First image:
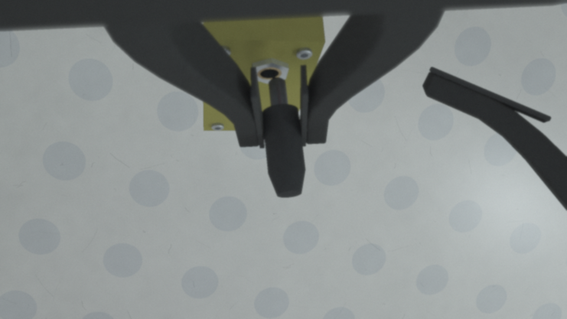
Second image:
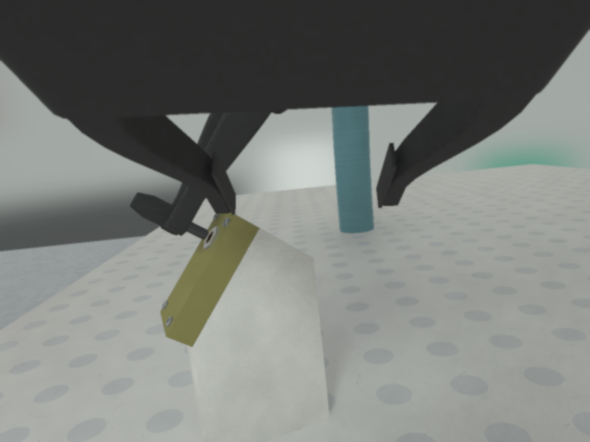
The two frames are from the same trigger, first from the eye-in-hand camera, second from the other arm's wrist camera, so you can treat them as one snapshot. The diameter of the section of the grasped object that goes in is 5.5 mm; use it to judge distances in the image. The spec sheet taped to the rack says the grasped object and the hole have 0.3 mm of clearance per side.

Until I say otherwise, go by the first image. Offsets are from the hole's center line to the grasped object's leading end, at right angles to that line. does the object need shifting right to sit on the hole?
no
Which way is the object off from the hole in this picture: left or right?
right
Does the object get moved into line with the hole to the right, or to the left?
left
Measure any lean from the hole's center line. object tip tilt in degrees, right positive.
-2
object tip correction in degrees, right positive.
2
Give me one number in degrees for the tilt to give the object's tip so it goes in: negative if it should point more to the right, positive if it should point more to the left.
-2°
